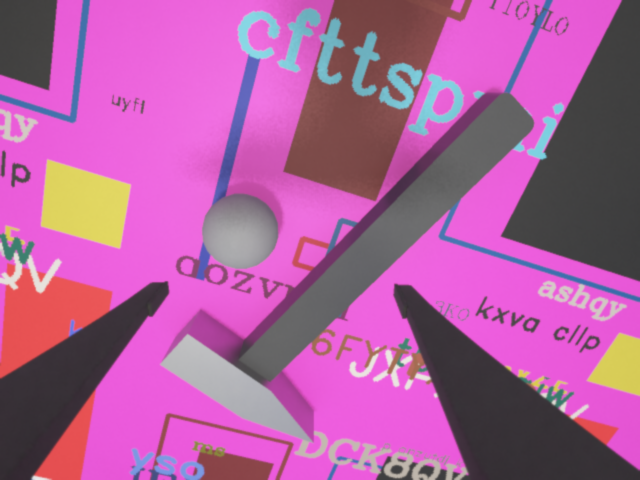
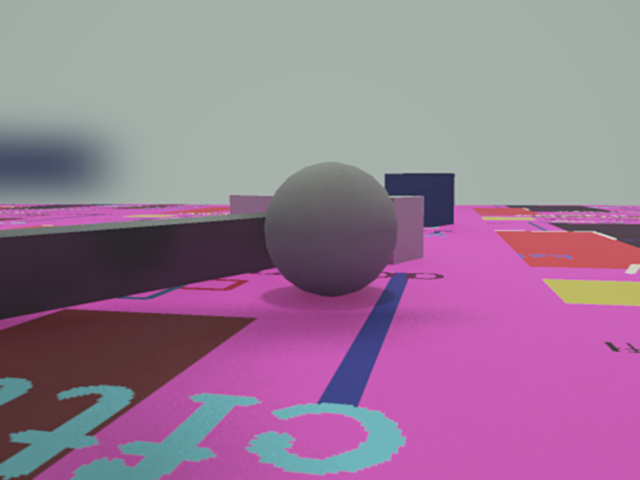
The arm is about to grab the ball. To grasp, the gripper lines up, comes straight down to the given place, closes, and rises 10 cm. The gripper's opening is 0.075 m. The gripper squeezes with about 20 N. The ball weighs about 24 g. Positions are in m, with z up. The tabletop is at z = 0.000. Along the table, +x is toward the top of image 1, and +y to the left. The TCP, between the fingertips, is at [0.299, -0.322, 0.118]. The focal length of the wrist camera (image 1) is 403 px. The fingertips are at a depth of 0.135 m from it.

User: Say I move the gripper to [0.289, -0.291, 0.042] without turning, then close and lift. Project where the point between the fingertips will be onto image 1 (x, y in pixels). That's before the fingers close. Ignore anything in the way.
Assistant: [234, 237]

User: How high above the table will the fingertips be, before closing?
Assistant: 0.042 m

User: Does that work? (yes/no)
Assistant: no

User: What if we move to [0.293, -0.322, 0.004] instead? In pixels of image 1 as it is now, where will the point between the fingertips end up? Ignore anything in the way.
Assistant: [296, 210]

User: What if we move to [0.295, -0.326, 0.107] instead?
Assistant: [296, 282]

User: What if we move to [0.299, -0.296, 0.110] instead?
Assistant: [209, 277]

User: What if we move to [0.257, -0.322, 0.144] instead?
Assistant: [280, 444]
